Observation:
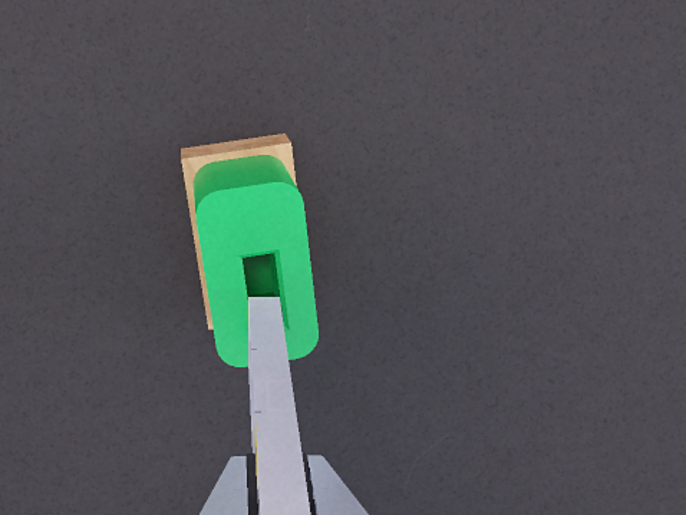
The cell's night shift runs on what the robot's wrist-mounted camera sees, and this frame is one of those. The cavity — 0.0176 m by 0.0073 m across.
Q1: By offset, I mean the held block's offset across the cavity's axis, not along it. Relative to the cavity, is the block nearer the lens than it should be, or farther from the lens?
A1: Farther
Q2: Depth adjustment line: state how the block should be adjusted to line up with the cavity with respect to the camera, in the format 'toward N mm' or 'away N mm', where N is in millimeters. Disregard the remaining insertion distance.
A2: toward 5.6 mm
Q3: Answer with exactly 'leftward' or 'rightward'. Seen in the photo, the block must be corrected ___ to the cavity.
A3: rightward
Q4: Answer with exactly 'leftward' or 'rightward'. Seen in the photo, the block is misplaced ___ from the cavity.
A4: leftward
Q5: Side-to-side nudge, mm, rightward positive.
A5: 2.1 mm
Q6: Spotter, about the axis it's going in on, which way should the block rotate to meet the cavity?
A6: Counterclockwise
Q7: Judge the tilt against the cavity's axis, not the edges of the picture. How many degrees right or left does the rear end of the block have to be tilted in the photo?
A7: 4° right.
